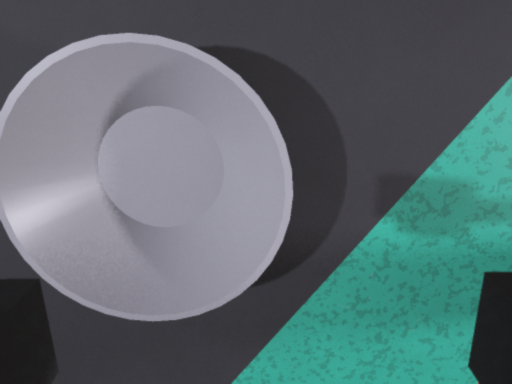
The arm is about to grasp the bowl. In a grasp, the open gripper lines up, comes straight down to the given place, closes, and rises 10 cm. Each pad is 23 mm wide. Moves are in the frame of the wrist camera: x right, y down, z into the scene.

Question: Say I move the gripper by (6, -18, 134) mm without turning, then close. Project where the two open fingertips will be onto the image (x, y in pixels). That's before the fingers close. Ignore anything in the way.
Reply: (186, 210) and (352, 207)

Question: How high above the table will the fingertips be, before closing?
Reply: 23 mm

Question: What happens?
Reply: It swings in the fingers, since they grip too far from its center of mass.

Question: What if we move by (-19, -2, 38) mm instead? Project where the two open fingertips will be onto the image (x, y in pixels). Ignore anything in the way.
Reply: (50, 278) and (344, 273)

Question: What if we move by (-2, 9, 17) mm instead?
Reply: (77, 337) and (429, 332)
